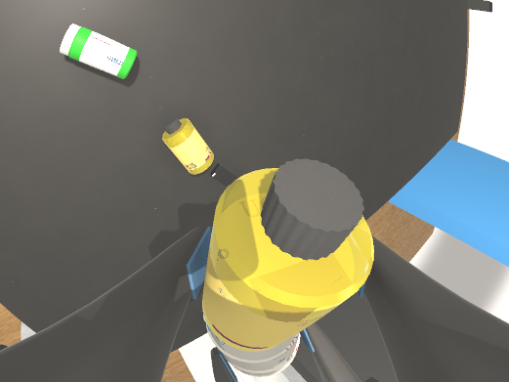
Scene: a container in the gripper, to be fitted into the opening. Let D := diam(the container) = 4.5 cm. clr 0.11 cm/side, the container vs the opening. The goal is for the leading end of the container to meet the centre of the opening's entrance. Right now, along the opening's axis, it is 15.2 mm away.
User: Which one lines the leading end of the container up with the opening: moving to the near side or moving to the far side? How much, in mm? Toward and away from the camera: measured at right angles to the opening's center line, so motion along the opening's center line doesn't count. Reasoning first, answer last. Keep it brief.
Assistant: Leading end at (250, 306), opening at (253, 317)
Gap along the axis ≈ 15.2 mm
Pushed straight in, it lands at (253, 316)
Its miss has a component of 1.0 px to the far side
Scale that way ≈ 1.76 px/mm
Offset = 1.0 / 1.76 = 0.6 mm
So: 0.6 mm to the near side
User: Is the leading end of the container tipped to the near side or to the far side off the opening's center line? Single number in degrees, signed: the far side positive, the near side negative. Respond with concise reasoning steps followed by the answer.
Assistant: Leading end at (250, 306)
50 mm back along its center line: (281, 257)
If it were straight, that would be at (236, 249)
The difference has a component of 14.5 px to the near side
At about 2.68 px/mm, that's 14.5 / 2.68 = 5.4 mm
Its tail end leans asin(5.4 / 50) = 6° that way, so its leading end points to the far side
So: 6
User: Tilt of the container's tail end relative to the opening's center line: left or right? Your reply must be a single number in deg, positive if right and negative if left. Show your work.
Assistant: Leading end at (250, 306)
50 mm back along its center line: (281, 257)
If it were straight, that would be at (236, 249)
The difference has a component of 41.4 px right
At about 3.19 px/mm, that's 41.4 / 3.19 = 13.0 mm
Its tail end leans asin(13.0 / 50) = 15° that way, so its leading end points left
So: 15
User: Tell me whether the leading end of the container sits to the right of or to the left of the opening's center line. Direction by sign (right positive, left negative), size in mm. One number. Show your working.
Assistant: Leading end at (250, 306), opening at (253, 317)
Gap along the axis ≈ 15.2 mm
Pushed straight in, it lands at (253, 316)
Its miss has a component of 0.3 px right
Scale that way ≈ 1.94 px/mm
Offset = 0.3 / 1.94 = 0.2 mm
So: 0.2
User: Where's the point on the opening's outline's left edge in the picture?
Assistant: (208, 325)
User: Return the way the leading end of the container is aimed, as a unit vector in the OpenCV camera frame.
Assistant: [-0.28, 0.74, 0.61]
